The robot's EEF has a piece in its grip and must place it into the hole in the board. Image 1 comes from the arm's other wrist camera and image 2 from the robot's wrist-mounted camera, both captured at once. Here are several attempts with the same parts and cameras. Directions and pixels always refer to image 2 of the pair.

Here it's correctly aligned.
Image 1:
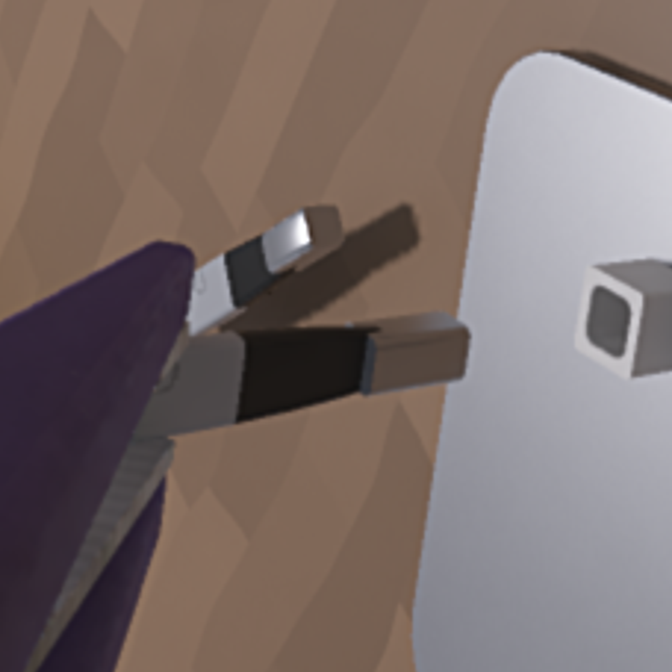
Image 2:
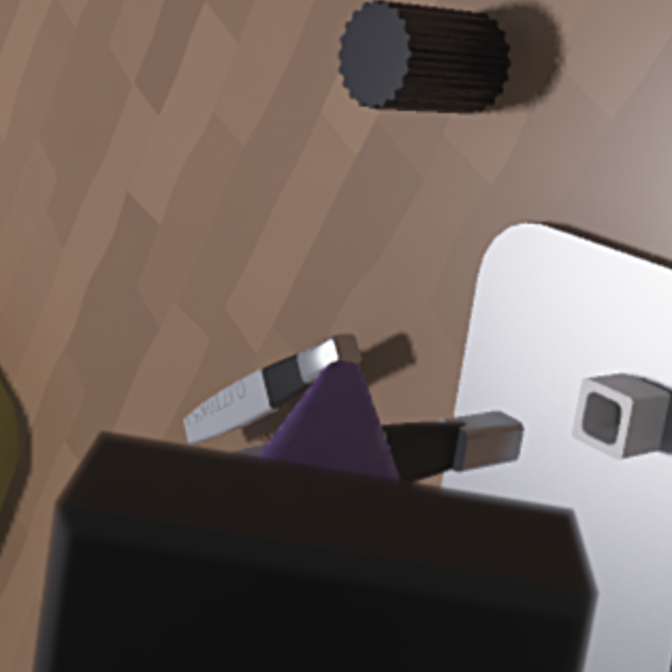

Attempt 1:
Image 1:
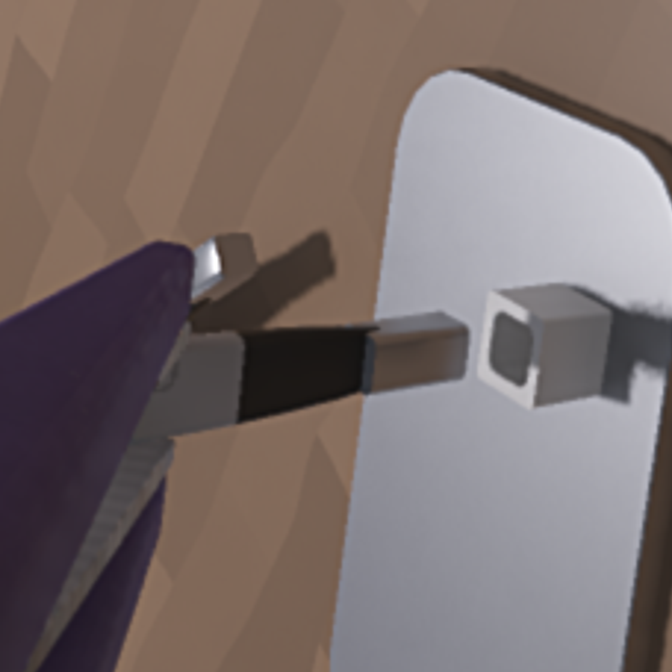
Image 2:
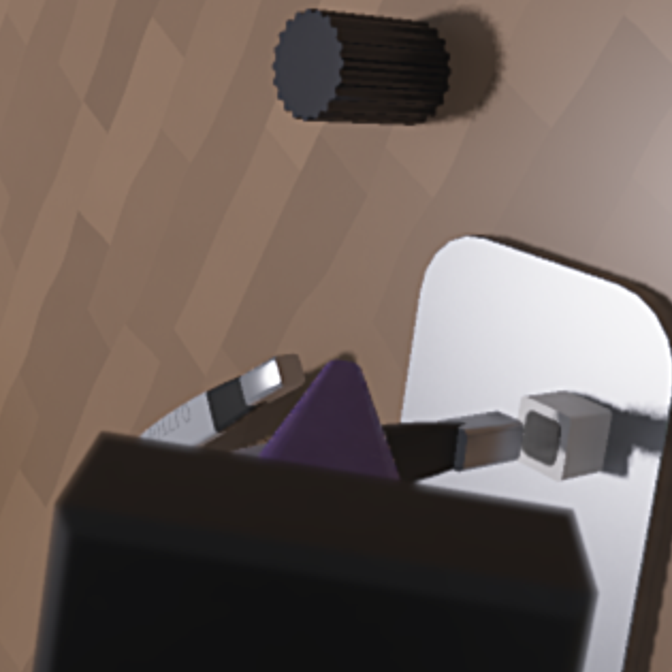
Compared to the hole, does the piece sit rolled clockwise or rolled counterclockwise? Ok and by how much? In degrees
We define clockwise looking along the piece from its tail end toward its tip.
2.4° counterclockwise

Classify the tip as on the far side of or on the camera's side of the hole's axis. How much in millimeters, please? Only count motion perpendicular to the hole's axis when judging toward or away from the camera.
1.3 mm to the camera's side

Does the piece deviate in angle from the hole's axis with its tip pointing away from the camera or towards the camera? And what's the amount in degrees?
0.0°

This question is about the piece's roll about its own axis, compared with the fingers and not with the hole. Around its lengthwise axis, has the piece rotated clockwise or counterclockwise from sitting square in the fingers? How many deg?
3.6° counterclockwise

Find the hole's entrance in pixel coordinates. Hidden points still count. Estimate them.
(540, 438)

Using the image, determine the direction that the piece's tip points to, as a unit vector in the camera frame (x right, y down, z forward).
[0.75, 0.03, 0.66]

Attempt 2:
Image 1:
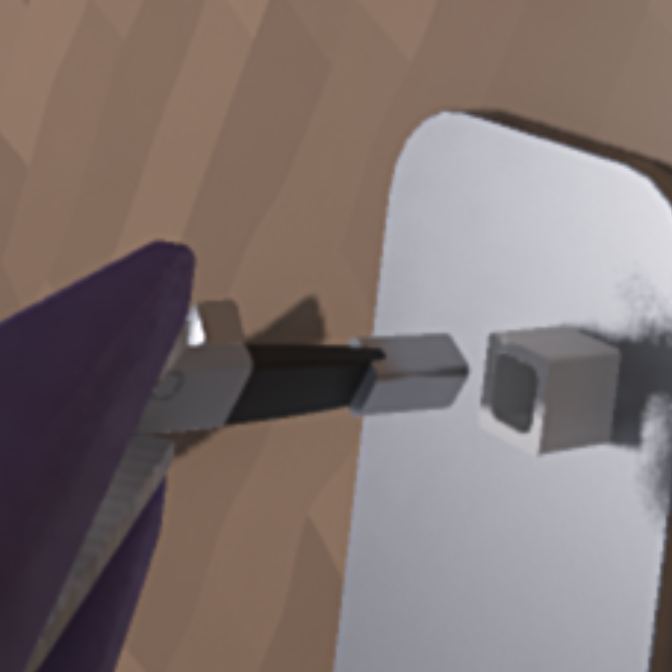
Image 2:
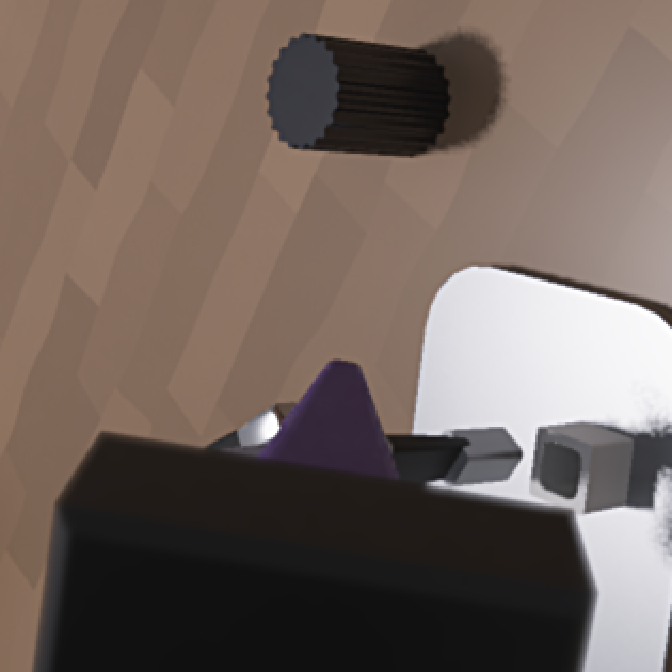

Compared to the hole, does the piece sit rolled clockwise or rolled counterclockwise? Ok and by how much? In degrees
28.0° clockwise

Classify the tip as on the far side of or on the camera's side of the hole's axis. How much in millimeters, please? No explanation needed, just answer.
7.7 mm to the far side

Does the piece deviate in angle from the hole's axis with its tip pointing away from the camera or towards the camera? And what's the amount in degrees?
1.1° away

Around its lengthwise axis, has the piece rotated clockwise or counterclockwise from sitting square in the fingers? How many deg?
22.5° clockwise

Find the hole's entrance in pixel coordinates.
(559, 470)

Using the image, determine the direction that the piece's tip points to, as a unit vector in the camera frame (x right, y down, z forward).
[0.74, 0.10, 0.66]

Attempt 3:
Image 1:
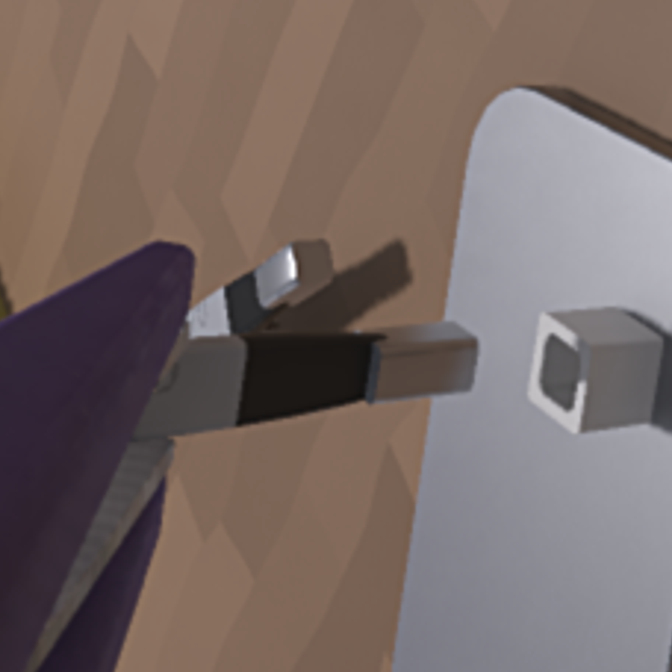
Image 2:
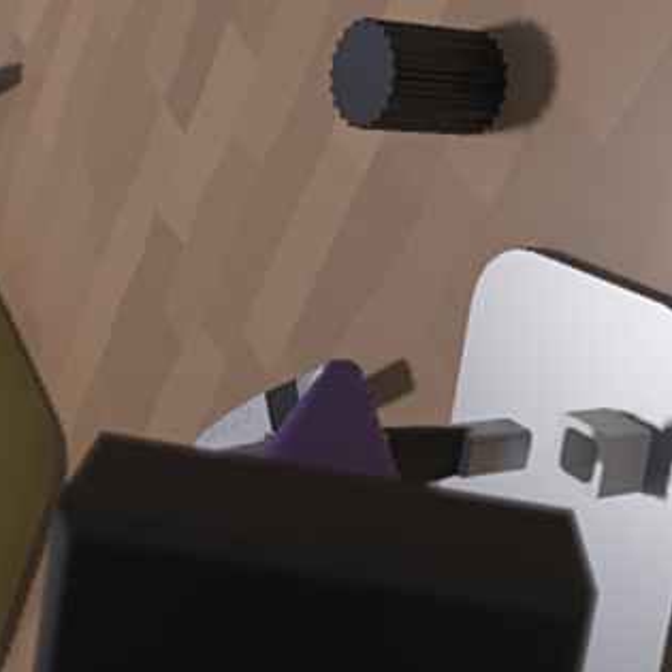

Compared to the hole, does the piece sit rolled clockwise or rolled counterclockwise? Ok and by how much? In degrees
0.1° clockwise

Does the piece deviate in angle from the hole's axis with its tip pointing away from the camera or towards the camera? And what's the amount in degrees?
2.0° away

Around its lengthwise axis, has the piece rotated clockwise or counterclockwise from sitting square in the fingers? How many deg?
0.0°

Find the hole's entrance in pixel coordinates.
(577, 455)

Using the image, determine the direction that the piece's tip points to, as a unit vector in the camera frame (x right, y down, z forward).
[0.79, 0.05, 0.62]
